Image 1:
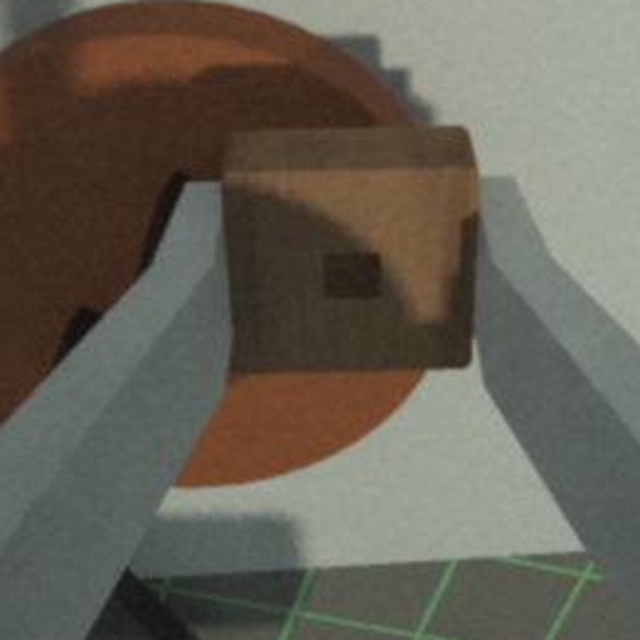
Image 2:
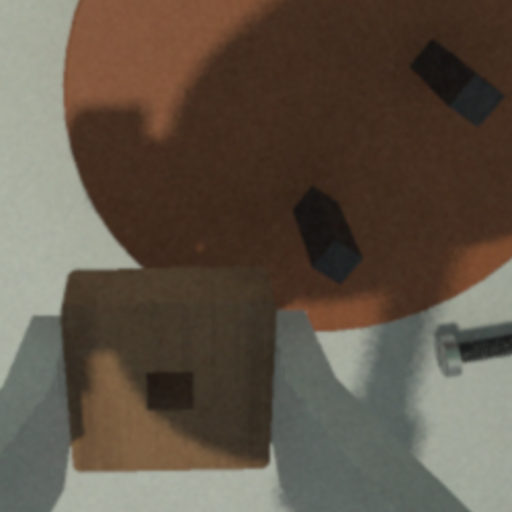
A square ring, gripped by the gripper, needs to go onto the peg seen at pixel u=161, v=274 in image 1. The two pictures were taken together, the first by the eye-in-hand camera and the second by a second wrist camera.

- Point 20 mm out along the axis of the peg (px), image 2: (359, 318)

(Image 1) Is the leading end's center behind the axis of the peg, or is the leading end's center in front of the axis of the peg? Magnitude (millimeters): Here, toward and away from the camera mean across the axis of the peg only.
In front, 20.0 mm

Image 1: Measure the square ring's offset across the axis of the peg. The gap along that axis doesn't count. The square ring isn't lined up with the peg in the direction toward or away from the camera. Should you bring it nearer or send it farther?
Farther

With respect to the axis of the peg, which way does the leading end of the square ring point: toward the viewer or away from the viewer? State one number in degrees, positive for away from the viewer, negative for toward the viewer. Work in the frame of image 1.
0.1

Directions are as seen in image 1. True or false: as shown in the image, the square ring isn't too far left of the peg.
True

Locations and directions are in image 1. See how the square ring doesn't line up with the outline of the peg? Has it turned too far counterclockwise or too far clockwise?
counterclockwise
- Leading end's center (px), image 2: (169, 350)
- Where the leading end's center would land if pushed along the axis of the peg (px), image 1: (350, 201)
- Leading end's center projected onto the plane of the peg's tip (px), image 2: (168, 328)
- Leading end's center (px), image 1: (351, 227)
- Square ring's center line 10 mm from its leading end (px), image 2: (169, 382)
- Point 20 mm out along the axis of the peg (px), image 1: (141, 353)
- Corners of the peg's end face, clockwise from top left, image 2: (334, 240), (363, 258), (340, 285), (311, 267)
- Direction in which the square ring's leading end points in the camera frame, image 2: [-0.01, -0.42, 0.91]
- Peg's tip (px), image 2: (337, 263)

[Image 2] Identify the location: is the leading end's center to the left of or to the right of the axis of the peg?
Left

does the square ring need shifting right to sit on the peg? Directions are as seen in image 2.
yes
